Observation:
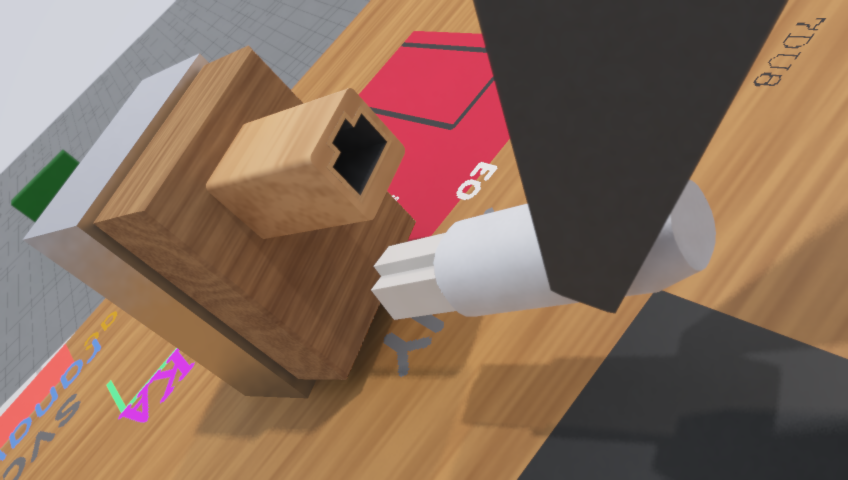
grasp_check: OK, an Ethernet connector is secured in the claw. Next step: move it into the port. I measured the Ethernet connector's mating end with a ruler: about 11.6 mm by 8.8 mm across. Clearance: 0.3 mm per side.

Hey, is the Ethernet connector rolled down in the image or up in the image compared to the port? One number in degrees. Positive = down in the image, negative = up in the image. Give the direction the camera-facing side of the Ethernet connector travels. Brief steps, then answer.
Across its tip, its midline runs from [384, 261] to [413, 300]
Matched to the port, that would run from [381, 266] to [416, 296]
So it's rolled about 13° up in the image
Final answer: -13
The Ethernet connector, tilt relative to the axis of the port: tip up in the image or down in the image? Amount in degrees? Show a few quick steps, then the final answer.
Tip at [399, 281]
50 mm back along its center line: [676, 228]
If it were straight, that would be at [689, 251]
The difference has a component of 27.0 px up in the image
At about 8.1 px/mm, that's 27.0 / 8.1 = 3.3 mm
Its tail end leans asin(3.3 / 50) = 4° that way, so its tip points down in the image
Final answer: 4° down
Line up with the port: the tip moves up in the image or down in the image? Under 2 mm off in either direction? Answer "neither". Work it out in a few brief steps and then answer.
Tip at [399, 281], port at [360, 154]
Gap along the axis ≈ 3.2 mm
Pushed straight in, it lands at [385, 282]
Its miss has a component of 130.9 px down in the image
Scale that way ≈ 5.97 px/mm
Offset = 130.9 / 5.97 = 21.9 mm
Final answer: Up
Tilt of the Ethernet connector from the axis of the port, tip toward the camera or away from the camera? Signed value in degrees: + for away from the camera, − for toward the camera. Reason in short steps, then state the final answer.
Tip at [399, 281]
50 mm back along its center line: [676, 228]
If it were straight, that would be at [689, 251]
The difference has a component of 7.9 px toward the camera
At about 3.48 px/mm, that's 7.9 / 3.48 = 2.3 mm
Its tail end leans asin(2.3 / 50) = 3° that way, so its tip points away from the camera
Final answer: 3
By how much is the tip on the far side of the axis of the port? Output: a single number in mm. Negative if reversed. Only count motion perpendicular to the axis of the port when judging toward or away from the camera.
0.4
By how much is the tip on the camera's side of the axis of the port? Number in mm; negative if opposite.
-0.4
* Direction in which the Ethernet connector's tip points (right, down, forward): [-0.70, 0.17, 0.70]
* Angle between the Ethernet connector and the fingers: 54°
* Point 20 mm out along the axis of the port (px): [452, 130]
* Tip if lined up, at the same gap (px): [374, 150]
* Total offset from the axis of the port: 21.9 mm
